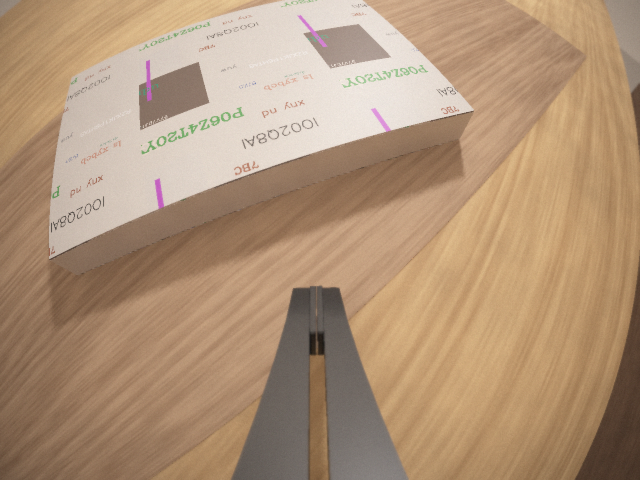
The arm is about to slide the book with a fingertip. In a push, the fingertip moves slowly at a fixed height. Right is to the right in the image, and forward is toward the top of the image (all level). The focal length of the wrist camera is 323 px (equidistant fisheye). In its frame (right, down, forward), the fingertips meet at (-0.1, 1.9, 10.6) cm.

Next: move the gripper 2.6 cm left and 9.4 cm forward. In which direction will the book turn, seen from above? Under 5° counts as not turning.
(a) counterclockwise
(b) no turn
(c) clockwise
a
